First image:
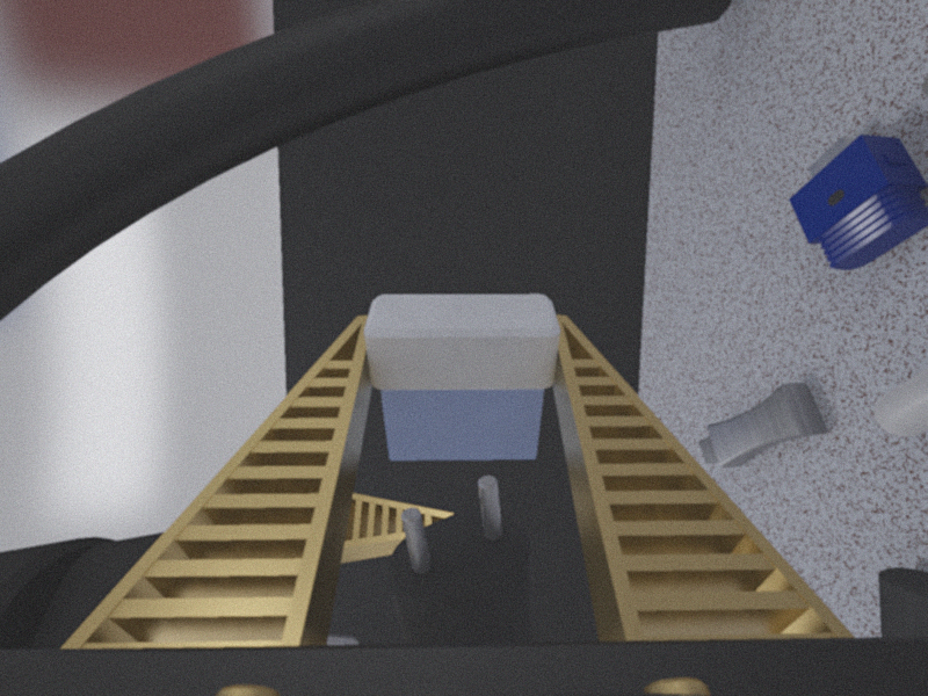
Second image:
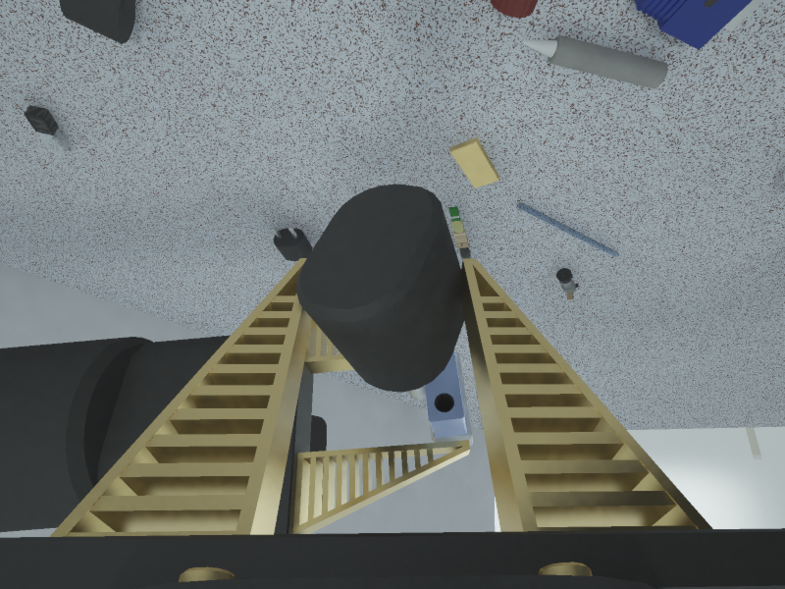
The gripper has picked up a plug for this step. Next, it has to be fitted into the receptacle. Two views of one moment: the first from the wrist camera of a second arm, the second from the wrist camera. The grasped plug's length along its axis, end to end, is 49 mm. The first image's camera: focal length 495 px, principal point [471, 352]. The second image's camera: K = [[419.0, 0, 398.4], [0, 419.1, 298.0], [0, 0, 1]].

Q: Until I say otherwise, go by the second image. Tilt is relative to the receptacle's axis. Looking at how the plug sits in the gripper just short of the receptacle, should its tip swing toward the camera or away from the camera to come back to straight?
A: Its tip should swing 6.9° away from the camera.
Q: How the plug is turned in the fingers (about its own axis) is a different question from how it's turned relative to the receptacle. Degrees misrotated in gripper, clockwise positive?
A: +23.7°
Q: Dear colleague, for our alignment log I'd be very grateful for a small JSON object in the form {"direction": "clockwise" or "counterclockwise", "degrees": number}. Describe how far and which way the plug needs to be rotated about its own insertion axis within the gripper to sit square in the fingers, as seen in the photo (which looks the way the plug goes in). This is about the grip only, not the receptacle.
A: {"direction": "counterclockwise", "degrees": 23.7}
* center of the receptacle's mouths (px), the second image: [440, 373]
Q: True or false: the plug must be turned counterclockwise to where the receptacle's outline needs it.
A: True
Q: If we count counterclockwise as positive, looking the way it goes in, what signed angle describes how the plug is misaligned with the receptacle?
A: -25.2°
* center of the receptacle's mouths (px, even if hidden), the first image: [462, 440]
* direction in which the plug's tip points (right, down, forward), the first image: [-0.10, -0.88, -0.47]
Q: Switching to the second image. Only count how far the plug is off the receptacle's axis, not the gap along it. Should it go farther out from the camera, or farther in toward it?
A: Farther out from the camera, 2.7 mm.
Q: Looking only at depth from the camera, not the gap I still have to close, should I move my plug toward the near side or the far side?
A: Toward the far side.
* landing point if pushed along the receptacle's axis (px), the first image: [448, 446]
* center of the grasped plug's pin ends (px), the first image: [450, 496]
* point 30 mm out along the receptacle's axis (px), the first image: [463, 528]
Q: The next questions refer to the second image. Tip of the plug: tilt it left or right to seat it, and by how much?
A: Left by 6.1°
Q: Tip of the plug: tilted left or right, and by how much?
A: Right by 6.1°
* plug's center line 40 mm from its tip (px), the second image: [382, 270]
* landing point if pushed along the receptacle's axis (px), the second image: [436, 382]
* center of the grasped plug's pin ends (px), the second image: [430, 362]
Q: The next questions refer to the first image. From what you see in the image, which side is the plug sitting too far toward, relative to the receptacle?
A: The left
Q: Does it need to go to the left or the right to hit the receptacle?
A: right
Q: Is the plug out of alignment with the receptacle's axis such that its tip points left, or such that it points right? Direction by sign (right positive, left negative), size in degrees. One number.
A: -5.8
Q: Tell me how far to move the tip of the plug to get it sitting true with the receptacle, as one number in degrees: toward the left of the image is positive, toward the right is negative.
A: -5.8°
